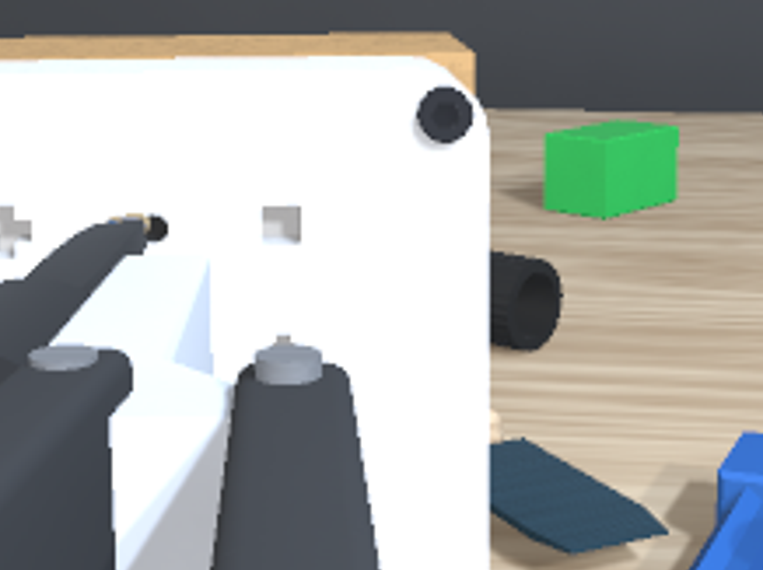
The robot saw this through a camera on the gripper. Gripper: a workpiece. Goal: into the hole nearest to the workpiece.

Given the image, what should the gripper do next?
Tilt the workpiece's back end 7° to the right, pivoting on its leading end. Twist it 6° clockwise, as seen from its back end. Shift the workpiece 2 mm to the right and 1 mm toward the bottom of the picture. Then push it straight in.

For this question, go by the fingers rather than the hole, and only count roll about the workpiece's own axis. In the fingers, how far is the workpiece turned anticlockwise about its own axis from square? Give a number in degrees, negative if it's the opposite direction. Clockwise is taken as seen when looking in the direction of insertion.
6
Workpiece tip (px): (128, 225)
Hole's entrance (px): (143, 228)
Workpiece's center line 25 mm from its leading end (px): (83, 273)
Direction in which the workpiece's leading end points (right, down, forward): [0.00, -0.20, 0.98]

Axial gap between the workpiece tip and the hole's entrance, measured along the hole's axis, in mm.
Can't tell exactly from nearly end-on: about 0 to 11 mm. A look from the side would settle it.
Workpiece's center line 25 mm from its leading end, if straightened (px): (114, 272)
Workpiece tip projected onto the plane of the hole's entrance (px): (129, 223)
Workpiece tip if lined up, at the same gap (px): (142, 230)
